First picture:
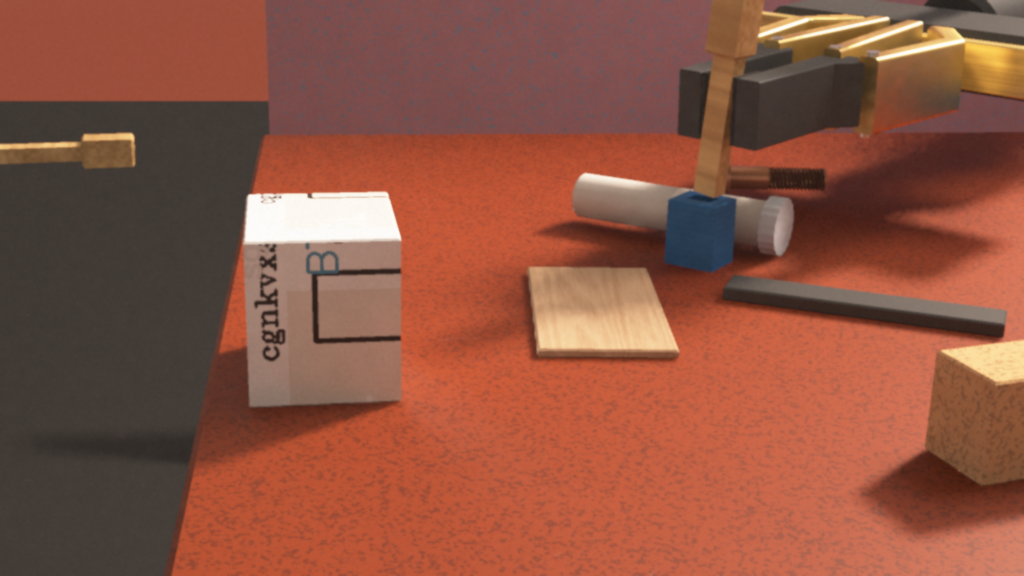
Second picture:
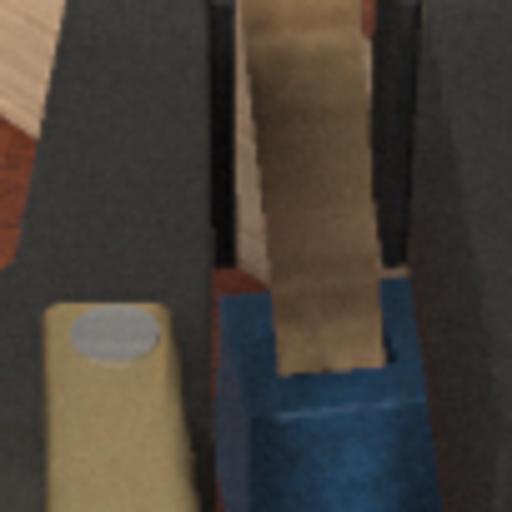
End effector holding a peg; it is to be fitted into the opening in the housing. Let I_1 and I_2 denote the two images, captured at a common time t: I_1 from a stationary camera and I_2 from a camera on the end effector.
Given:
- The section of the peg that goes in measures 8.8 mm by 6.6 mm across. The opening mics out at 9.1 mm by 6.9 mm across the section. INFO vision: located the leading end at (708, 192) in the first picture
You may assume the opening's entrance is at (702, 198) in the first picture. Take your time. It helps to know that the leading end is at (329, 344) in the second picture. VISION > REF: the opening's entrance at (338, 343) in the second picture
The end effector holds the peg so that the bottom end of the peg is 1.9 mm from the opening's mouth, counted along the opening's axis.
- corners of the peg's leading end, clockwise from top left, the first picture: (693, 190), (704, 187), (724, 194), (713, 197)
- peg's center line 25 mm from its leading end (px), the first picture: (719, 124)
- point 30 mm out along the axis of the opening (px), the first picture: (708, 114)
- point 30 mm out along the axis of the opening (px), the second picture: (353, 63)
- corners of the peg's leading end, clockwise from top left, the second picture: (277, 323), (378, 315), (383, 366), (279, 374)
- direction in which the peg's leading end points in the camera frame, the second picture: [0.09, 0.81, 0.58]
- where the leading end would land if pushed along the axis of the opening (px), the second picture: (328, 360)
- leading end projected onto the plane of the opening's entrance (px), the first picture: (708, 197)
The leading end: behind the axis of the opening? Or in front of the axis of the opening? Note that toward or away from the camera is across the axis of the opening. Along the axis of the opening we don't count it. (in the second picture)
in front
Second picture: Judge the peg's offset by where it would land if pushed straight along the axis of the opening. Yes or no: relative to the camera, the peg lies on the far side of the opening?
No
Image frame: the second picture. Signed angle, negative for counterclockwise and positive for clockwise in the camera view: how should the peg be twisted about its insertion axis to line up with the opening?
-8.8°
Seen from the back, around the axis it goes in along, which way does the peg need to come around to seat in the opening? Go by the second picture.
Counterclockwise
